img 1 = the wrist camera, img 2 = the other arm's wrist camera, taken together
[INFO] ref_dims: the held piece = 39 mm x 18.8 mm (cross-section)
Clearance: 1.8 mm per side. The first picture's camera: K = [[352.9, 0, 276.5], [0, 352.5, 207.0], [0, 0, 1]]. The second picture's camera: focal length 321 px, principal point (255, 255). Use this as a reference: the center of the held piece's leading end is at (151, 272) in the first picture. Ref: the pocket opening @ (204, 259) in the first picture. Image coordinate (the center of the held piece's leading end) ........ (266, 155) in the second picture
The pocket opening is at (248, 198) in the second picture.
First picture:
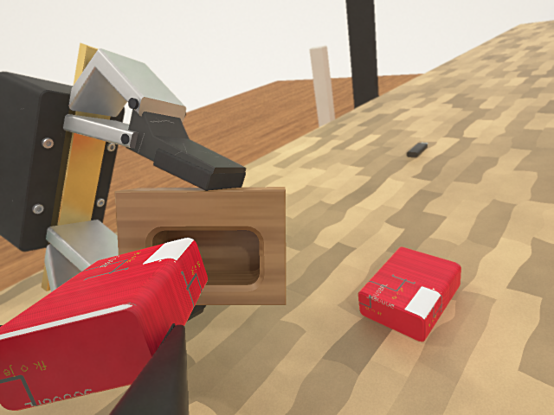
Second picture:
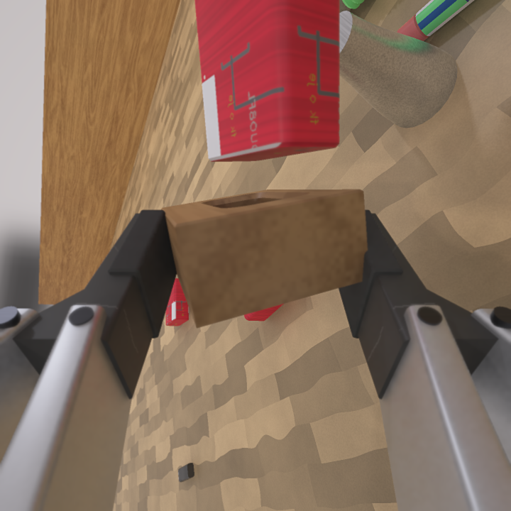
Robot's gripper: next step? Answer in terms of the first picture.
Tilt the held piece's rear end 5.5° toward the top of the picture, pivoting on its leading end. Roll it 14.3° clockwise, as seen from its rear end. Move the held piece 16.9 mm to the right and 1.9 mm toward the top of the picture. Then push it straight in.

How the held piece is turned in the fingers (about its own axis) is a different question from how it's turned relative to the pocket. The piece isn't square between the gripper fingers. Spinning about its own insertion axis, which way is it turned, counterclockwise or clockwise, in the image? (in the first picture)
counterclockwise

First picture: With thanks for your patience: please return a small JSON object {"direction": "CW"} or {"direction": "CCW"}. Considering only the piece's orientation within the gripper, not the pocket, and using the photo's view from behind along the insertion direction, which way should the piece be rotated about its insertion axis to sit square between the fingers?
{"direction": "CW"}

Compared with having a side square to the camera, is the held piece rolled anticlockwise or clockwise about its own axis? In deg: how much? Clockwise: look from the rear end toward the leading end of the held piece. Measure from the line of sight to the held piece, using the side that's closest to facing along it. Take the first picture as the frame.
clockwise, 31.1°
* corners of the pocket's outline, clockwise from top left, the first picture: (149, 231), (258, 230), (259, 286), (152, 287)
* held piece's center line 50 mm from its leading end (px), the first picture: (69, 358)
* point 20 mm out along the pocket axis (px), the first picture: (191, 274)
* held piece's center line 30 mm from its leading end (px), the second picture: (260, 31)
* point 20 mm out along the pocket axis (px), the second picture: (238, 134)
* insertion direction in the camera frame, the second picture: [0.15, 0.96, 0.25]
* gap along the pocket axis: 11.8 mm
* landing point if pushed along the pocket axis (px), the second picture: (272, 198)
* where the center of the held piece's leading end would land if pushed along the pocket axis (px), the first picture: (162, 263)
